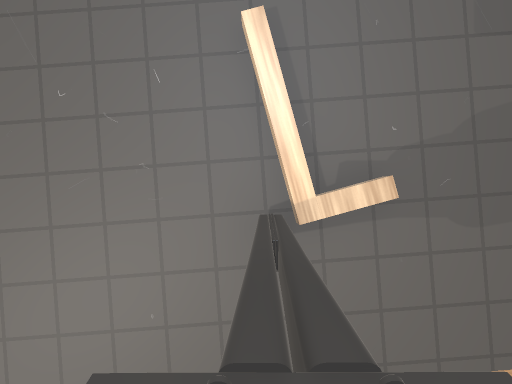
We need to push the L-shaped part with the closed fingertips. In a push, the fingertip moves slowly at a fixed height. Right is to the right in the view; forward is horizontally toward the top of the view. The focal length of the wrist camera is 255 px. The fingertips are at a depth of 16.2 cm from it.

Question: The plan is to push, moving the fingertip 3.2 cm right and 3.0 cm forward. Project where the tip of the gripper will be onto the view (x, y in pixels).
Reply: (320, 178)

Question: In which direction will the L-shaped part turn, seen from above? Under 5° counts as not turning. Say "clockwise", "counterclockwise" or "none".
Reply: counterclockwise

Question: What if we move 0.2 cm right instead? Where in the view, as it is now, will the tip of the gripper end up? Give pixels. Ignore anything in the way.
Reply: (274, 226)
